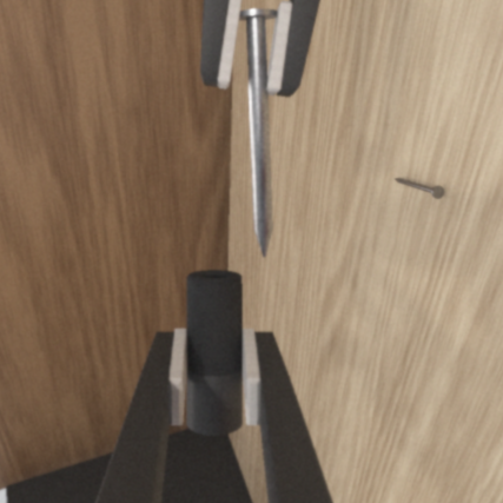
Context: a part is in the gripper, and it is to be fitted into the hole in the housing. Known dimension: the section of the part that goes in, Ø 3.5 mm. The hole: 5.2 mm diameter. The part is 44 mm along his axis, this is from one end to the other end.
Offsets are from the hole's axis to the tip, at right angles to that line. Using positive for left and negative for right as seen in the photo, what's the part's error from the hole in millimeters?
-9.1 mm
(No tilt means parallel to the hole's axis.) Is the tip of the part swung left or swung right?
It's swung right.
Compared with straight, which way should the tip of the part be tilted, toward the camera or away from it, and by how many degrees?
Toward the camera, 5.7°
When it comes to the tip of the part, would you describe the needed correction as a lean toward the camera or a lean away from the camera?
Toward
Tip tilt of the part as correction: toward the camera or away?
As correction, the tip should be tilted 5.7° toward the camera.
